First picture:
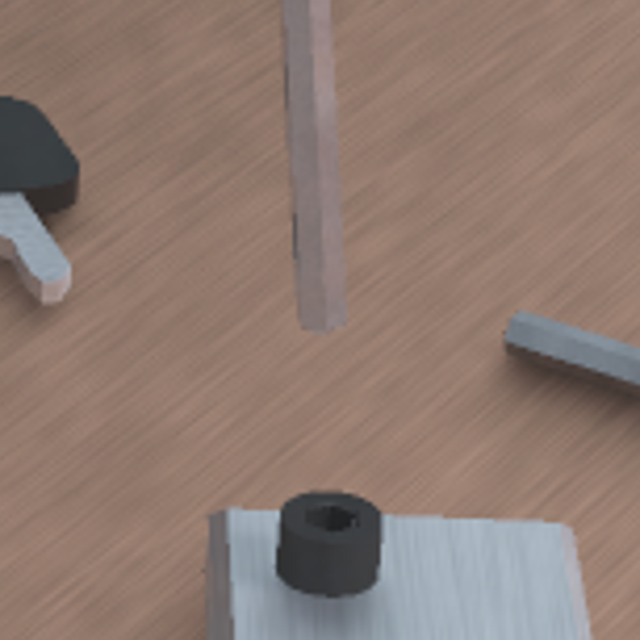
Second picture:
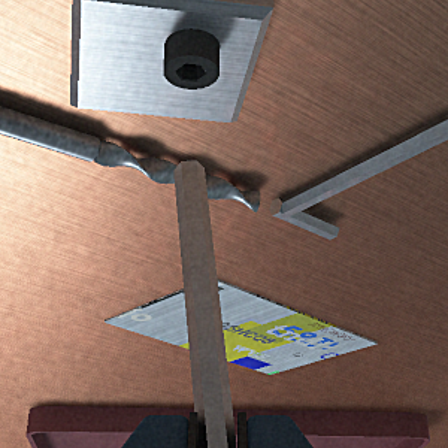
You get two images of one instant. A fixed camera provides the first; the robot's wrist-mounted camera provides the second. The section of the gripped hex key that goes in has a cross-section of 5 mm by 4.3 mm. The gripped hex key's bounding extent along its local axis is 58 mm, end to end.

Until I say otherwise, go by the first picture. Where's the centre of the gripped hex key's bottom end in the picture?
[322, 324]
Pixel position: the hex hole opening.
[331, 516]
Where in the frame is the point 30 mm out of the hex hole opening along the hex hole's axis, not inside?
[355, 239]
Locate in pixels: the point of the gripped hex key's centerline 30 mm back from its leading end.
[306, 23]
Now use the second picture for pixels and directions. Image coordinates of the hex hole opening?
[191, 72]
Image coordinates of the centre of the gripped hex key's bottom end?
[188, 167]
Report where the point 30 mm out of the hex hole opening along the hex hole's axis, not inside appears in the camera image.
[186, 224]
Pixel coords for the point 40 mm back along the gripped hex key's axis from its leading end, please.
[213, 411]
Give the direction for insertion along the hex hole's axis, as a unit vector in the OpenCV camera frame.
[0.00, -0.83, 0.56]
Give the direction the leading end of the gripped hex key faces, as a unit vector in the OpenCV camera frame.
[-0.12, -0.77, 0.63]
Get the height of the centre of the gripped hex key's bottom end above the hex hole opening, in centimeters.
2.10 cm
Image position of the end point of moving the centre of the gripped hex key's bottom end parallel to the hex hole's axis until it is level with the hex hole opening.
[192, 64]
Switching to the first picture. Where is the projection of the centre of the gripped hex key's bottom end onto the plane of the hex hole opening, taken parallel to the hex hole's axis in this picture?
[306, 516]
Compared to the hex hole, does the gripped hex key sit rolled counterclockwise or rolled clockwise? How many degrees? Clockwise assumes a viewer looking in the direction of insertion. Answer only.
Counterclockwise, 9°
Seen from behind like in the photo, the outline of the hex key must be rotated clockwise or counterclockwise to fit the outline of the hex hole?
clockwise
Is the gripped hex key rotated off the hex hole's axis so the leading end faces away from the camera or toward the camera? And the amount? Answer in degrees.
Toward, 5°
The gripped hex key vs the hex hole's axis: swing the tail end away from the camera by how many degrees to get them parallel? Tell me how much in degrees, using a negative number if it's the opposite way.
-5
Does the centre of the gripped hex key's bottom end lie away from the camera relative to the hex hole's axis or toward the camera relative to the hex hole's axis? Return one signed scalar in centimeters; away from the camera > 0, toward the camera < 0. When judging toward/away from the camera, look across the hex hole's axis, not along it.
-0.04
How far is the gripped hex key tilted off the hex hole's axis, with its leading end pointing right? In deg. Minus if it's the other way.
7
